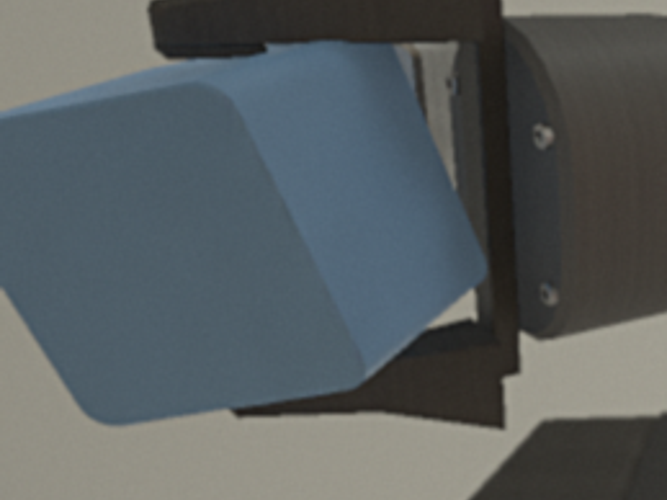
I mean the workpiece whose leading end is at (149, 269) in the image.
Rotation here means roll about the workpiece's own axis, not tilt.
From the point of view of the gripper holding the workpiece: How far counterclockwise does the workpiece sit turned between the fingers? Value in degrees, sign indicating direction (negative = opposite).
-19
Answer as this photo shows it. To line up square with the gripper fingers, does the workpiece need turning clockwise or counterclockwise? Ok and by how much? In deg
19 deg clockwise
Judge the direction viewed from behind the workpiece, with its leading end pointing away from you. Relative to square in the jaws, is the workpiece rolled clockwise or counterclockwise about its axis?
clockwise
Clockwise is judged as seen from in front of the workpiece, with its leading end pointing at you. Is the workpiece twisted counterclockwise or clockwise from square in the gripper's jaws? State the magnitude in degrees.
19 deg counterclockwise
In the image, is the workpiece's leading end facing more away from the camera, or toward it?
toward
